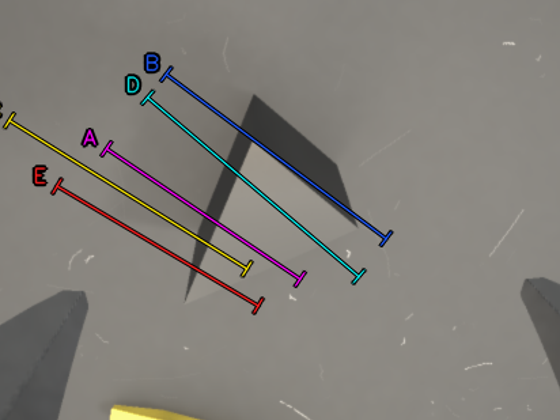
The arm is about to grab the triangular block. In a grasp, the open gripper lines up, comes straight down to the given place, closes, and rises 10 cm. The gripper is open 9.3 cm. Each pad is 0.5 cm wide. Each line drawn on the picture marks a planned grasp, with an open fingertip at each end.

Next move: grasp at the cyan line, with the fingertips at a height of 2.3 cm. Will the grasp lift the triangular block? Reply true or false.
true
